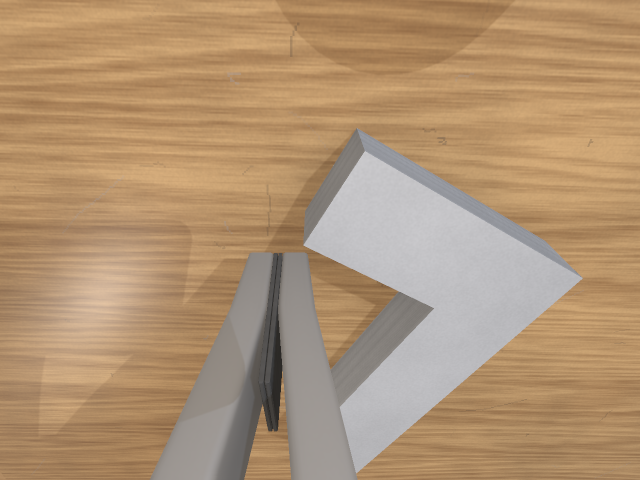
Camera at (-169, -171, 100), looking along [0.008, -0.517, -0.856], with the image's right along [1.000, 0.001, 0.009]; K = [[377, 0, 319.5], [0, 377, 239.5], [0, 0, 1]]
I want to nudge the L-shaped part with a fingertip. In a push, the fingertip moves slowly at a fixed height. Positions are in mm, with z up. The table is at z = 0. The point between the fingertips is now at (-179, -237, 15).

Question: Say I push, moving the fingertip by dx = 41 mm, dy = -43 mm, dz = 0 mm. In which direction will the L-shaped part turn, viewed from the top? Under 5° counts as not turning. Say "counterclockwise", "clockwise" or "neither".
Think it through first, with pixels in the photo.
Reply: The push goes from (280, 281) to (408, 381).
In the photo, it goes mostly right.
The center of mass is at (404, 327). Projected to the push's height, it's at (407, 340).
The push's line passes below the center of mass.
Pushing right, below the center of mass, turns it counterclockwise.
Answer: counterclockwise
